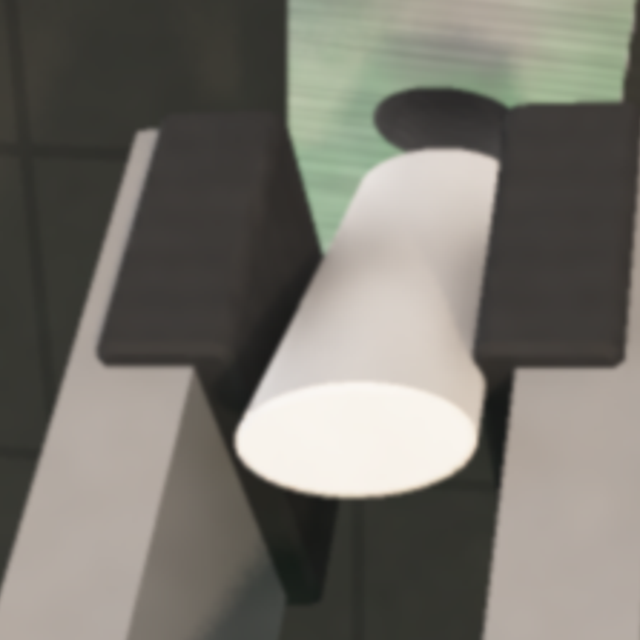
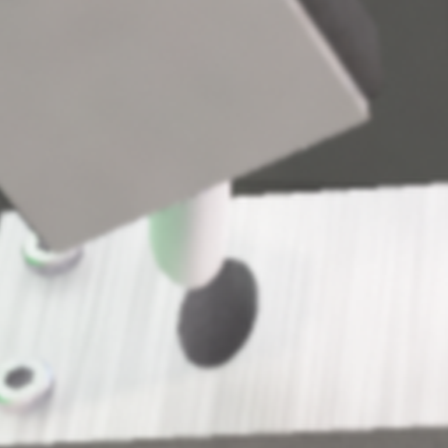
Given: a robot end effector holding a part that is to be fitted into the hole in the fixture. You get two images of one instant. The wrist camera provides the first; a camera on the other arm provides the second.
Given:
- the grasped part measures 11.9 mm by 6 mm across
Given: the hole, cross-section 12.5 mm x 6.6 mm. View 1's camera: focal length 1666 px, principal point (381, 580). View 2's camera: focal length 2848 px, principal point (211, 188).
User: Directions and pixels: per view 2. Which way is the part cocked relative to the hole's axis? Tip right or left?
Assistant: left

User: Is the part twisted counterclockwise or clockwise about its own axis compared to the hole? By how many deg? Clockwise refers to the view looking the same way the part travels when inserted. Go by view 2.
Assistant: counterclockwise, 9.2°

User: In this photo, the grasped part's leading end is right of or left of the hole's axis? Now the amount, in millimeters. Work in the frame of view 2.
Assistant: left, 1 mm

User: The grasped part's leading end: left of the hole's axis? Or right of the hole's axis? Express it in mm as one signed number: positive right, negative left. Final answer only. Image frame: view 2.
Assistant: -1

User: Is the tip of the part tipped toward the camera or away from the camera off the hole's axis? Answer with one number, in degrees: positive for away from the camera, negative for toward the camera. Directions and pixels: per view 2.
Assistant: 7.2

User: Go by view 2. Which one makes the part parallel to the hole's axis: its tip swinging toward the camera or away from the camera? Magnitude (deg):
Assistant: toward, 7.2°
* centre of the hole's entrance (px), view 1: (449, 126)
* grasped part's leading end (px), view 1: (437, 188)
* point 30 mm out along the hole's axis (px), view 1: (383, 326)
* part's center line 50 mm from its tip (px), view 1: (356, 438)
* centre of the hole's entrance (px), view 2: (218, 312)
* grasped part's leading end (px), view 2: (187, 233)
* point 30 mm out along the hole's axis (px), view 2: (137, 21)
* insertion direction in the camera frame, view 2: [0.20, 0.73, 0.66]
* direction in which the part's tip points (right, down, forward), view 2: [-0.04, 0.69, 0.73]
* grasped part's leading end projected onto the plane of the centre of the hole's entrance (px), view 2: (210, 317)
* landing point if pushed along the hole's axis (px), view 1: (455, 133)

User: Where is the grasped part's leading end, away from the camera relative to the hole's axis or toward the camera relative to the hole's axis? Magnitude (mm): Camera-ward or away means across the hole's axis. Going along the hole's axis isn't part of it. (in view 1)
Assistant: 0 mm
